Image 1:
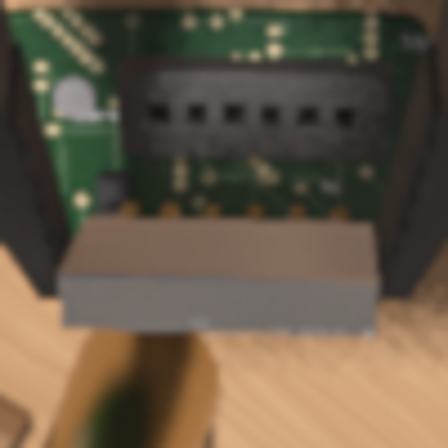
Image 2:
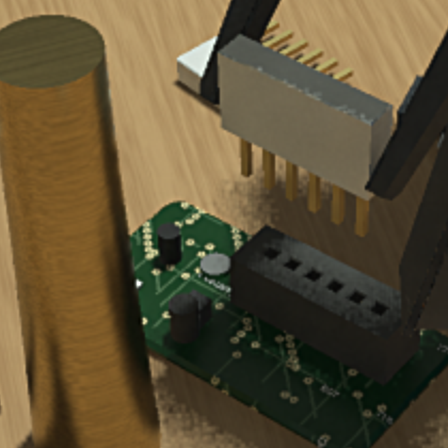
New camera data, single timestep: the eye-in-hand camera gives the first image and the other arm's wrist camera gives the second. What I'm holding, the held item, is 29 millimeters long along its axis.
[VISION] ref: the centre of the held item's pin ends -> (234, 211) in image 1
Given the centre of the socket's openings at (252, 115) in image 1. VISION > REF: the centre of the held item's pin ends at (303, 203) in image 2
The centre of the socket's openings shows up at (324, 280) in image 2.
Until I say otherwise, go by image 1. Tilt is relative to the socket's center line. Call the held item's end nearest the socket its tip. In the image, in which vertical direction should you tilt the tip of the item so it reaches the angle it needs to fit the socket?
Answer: Down

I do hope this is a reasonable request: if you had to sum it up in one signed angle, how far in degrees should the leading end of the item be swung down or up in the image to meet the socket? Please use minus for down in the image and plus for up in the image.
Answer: -2°

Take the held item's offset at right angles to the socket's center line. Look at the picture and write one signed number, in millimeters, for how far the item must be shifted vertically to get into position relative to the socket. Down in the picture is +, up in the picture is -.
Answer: -6.5 mm

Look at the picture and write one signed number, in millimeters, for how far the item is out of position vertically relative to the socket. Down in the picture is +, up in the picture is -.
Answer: +6.5 mm

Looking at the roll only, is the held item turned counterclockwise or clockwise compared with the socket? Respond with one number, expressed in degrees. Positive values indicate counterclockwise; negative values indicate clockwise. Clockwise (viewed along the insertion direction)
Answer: 0
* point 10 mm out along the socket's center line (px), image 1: (247, 131)
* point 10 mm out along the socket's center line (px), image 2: (325, 241)
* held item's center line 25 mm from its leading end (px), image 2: (303, 94)
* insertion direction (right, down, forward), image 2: [0.05, 0.66, 0.75]
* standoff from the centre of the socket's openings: 24.1 mm
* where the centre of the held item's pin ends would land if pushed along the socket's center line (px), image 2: (302, 298)
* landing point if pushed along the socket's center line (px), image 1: (249, 161)

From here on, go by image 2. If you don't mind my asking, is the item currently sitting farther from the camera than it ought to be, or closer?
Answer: closer
